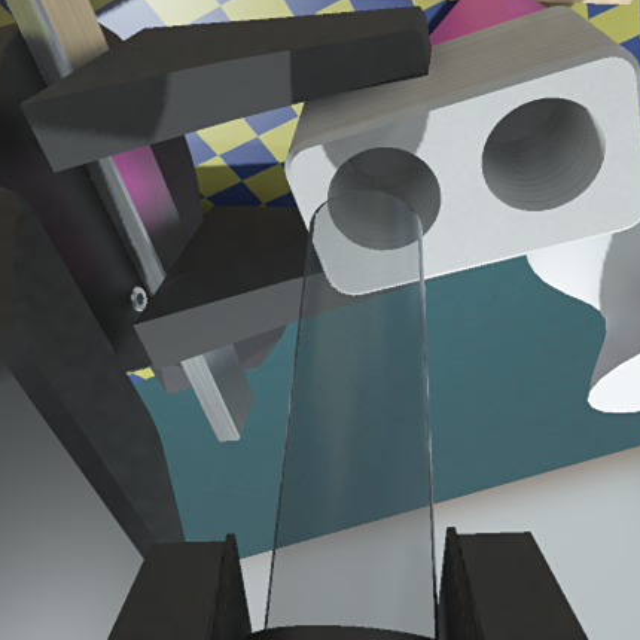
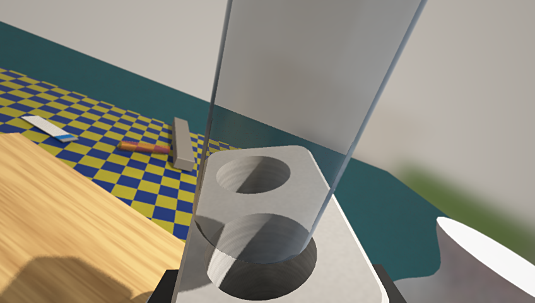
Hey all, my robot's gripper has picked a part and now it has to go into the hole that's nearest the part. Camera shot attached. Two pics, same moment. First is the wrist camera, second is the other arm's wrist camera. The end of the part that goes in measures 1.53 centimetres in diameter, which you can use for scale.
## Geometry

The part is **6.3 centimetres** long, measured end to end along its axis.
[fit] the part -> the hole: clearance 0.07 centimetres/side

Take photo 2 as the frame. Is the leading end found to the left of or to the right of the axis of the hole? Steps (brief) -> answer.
Leading end at (252, 217), hole at (260, 248)
Gap along the axis ≈ 8.1 mm
Pushed straight in, it lands at (256, 262)
Its miss has a component of 5.3 px to the left
Scale that way ≈ 6.86 px/mm
Offset = 5.3 / 6.86 = 0.8 mm
=> left

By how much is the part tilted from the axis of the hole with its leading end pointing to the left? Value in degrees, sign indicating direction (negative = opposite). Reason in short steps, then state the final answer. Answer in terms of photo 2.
Leading end at (252, 217)
20 mm back along its center line: (302, 62)
If it were straight, that would be at (239, 53)
The difference has a component of 60.6 px to the right
At about 10.46 px/mm, that's 60.6 / 10.46 = 5.8 mm
Its rear end leans asin(5.8 / 20) = 17° that way, so its leading end points to the left
=> 17

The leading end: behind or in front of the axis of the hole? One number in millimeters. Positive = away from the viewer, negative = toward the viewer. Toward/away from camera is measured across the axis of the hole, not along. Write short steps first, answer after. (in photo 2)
Photo 2: leading end at (252, 217), hole at (260, 248)
Photo 1: leading end at (365, 226), hole at (383, 201)
Let g be the gap along the axis, d the offset away from photo 2's camera, and s the offset to the right in photo 2
s ≈ -0.8 mm
In photo 2 it looks 3.9 mm out along the axis: 0.7 g + 0.71 d + 0.01 s = 3.9
In photo 1 it looks -2.5 mm across the axis (right is positive): 0.96 d + 0.27 s = -2.5
Solving: g = 8.0 mm, d = -2.4 mm
=> -2.4

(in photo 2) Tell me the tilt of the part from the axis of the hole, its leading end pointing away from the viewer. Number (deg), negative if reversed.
6

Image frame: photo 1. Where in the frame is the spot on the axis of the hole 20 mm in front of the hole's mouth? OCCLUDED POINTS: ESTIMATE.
(384, 273)

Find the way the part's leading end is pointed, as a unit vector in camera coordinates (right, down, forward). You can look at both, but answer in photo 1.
[0.06, -0.78, 0.63]

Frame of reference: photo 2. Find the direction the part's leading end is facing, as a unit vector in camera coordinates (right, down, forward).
[-0.26, 0.84, 0.48]

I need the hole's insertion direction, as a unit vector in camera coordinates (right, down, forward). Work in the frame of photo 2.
[0.04, 0.90, 0.44]

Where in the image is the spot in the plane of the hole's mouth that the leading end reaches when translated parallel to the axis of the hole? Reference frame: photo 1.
(366, 201)
